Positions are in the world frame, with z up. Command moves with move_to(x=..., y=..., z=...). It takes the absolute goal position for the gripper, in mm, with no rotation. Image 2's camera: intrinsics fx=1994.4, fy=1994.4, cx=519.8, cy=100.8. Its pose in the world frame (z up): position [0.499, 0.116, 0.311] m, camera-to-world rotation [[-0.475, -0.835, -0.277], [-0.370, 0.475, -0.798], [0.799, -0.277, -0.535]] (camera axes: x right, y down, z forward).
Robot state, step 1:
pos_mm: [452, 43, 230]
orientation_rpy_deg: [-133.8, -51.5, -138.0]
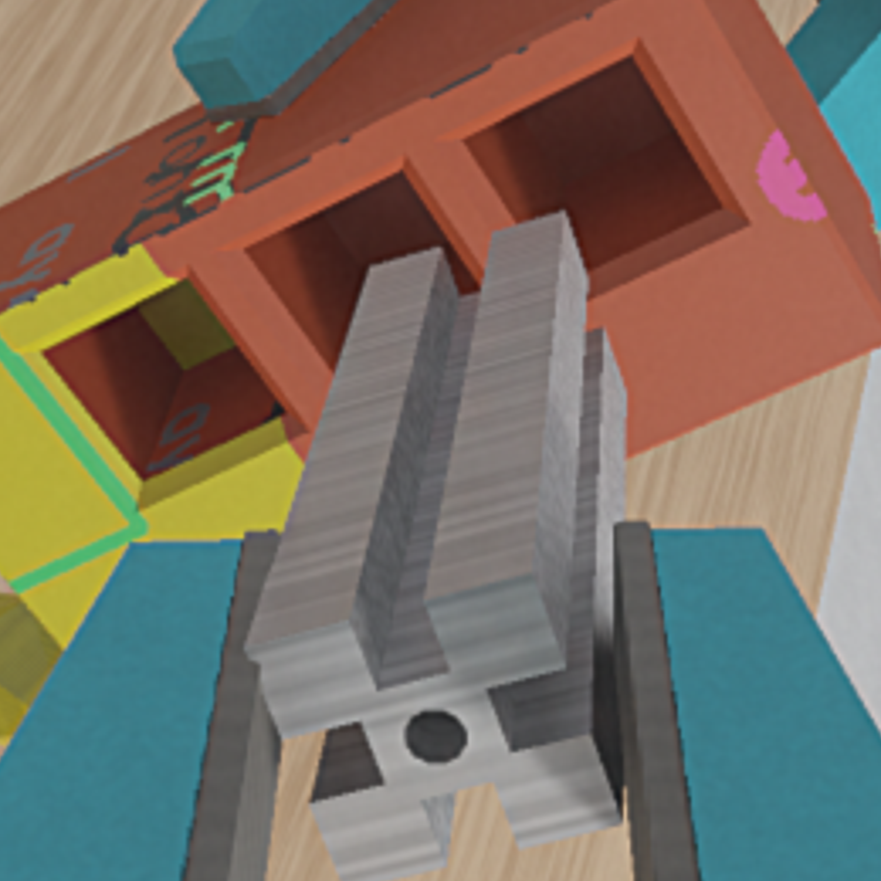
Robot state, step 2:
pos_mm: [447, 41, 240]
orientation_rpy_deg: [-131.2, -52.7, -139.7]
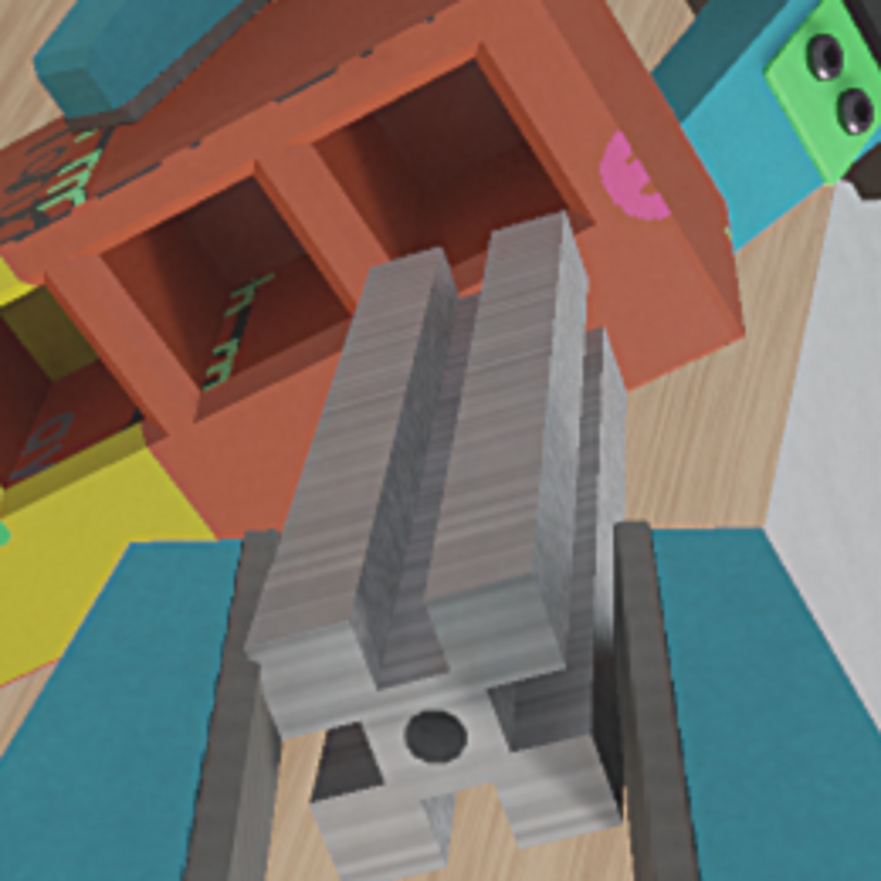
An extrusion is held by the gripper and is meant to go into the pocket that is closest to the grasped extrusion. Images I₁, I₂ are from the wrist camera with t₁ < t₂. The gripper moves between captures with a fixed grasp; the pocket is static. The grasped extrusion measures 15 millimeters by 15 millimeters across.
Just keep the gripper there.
move_to(x=447, y=41, z=240)
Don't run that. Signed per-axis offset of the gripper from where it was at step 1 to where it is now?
[-5, -2, 10]
